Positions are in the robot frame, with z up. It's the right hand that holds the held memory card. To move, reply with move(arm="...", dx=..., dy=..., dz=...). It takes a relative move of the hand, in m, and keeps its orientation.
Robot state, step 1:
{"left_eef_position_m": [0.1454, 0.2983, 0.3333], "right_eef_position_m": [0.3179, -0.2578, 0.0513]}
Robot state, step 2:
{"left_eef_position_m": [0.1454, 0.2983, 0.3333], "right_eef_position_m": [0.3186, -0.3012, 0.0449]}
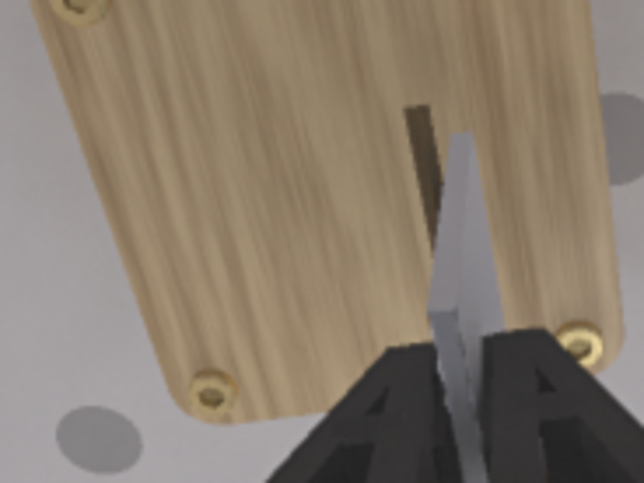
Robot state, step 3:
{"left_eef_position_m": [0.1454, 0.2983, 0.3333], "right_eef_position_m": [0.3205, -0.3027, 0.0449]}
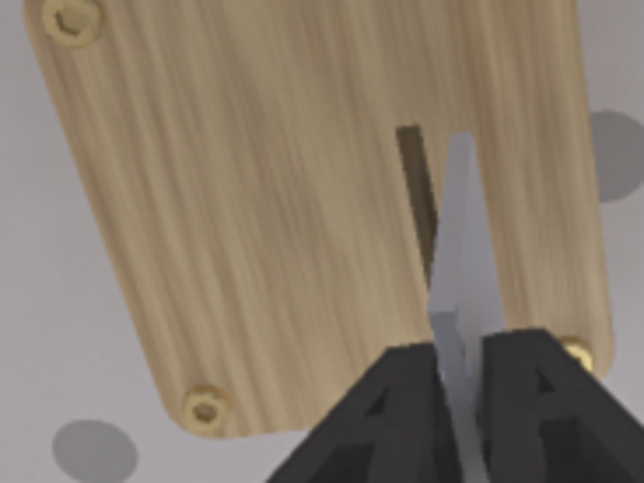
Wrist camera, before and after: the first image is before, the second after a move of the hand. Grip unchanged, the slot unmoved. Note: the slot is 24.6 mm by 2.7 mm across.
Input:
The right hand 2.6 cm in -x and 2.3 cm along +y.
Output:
move(arm="right", dx=-0.0260, dy=0.0230, dz=0.0000)
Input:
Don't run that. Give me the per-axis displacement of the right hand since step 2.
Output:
[0.0019, -0.0015, 0.0000]
